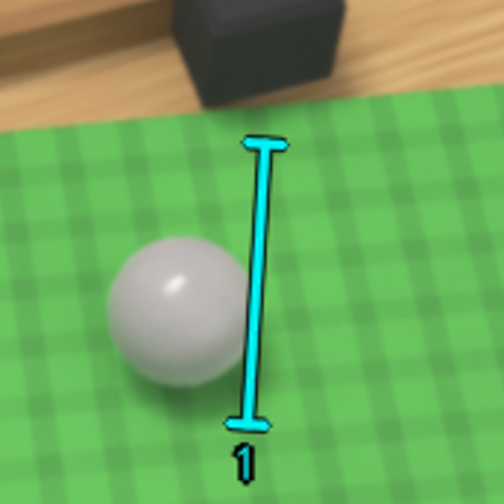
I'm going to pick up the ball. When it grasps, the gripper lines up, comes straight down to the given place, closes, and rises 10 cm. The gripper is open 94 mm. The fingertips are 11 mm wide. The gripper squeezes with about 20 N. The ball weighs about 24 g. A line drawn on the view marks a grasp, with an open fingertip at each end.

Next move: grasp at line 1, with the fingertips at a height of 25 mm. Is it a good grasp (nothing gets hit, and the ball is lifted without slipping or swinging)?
No
